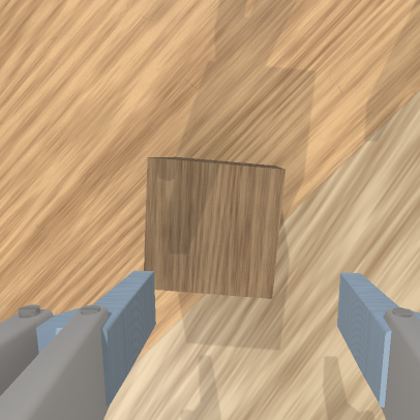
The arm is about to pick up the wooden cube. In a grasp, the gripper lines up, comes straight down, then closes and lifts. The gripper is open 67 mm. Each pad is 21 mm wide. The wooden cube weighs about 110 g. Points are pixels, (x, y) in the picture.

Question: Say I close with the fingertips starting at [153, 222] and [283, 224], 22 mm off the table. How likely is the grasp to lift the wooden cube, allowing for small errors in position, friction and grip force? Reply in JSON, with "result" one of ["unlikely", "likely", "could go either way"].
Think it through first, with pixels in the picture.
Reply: Way in: clear.
The fingers overlap it by 34 mm from their tips.
Width at the pads: 57 mm
Once gripped, the pads press on it head-on.
Weight: about 110 g
Center of mass: [218, 219], 3 mm horizontally from the middle of where it's gripped
The pads can hold that.
Answer: {"result": "likely"}
